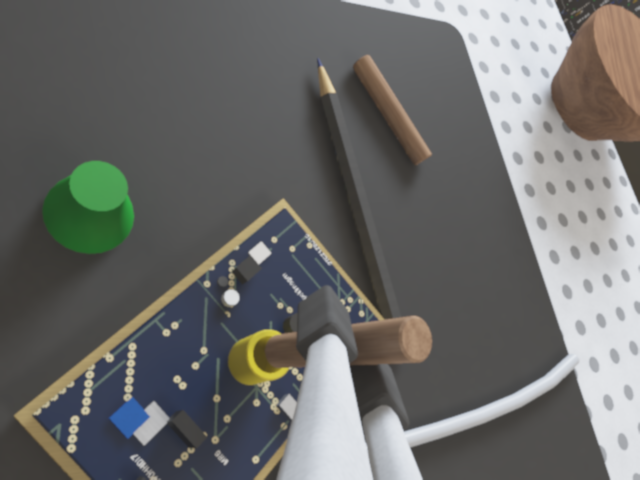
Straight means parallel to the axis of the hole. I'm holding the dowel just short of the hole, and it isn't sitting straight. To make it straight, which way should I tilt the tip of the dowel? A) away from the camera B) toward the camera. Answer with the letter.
A
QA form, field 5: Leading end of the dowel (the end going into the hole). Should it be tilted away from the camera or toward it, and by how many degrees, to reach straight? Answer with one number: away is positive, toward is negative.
4.0°
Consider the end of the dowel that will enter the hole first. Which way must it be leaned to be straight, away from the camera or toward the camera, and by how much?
Away from the camera, 4.0°
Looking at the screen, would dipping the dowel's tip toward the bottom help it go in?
Yes
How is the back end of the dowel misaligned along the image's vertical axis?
Tilted down
